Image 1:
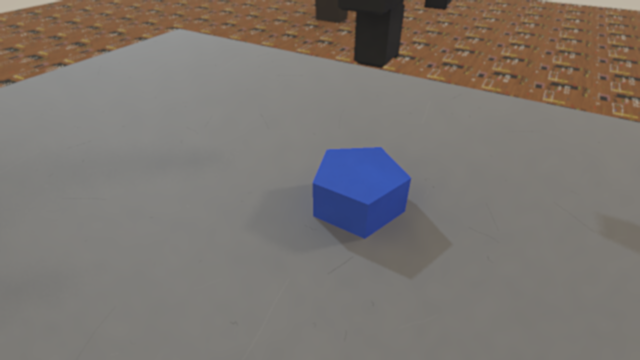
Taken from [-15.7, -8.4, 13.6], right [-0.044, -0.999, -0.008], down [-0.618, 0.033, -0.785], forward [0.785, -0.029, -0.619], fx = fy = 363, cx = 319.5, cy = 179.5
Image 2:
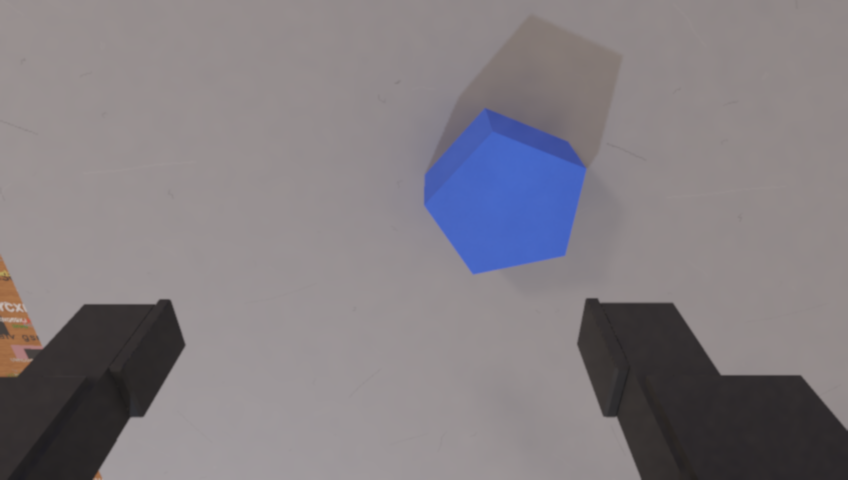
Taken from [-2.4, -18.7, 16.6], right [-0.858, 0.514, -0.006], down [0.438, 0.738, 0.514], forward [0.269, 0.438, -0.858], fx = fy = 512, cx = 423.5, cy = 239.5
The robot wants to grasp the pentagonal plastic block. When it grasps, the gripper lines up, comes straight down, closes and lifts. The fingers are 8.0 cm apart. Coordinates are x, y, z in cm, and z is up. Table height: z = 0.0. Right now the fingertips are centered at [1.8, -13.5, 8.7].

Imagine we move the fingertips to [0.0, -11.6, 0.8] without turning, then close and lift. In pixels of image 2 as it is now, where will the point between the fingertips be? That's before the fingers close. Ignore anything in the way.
[475, 184]

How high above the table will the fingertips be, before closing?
0.8 cm

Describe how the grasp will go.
It's held firmly, and lifts cleanly.

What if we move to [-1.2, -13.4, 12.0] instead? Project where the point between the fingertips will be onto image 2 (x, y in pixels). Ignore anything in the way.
[561, 397]

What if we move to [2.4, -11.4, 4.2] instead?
[414, 277]
